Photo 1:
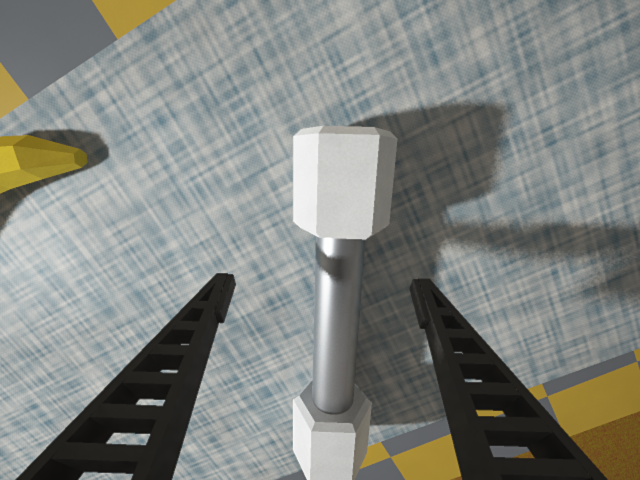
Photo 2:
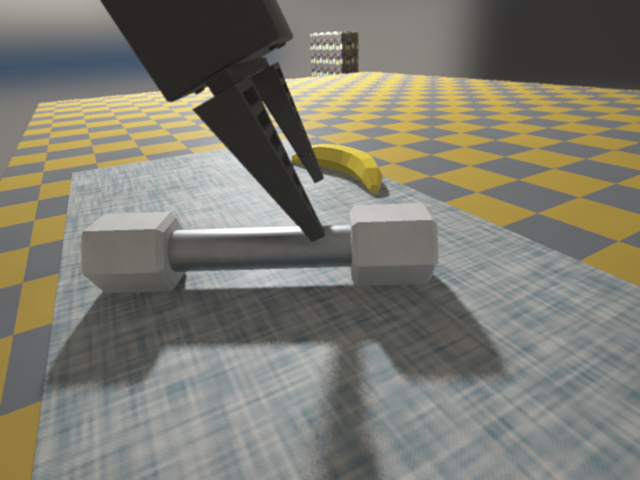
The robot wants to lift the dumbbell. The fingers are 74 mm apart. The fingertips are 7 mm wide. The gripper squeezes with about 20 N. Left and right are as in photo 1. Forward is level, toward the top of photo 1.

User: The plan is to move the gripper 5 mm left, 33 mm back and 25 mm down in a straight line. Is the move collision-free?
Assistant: Yes.
